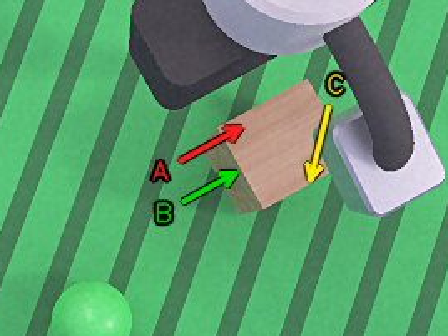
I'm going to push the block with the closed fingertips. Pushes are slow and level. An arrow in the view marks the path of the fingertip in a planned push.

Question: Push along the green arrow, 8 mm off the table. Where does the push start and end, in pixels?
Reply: From (183, 201) to (235, 173)

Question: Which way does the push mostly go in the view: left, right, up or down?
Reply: right

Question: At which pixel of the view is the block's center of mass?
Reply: (270, 152)

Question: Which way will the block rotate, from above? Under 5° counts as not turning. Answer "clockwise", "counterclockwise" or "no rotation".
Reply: no rotation
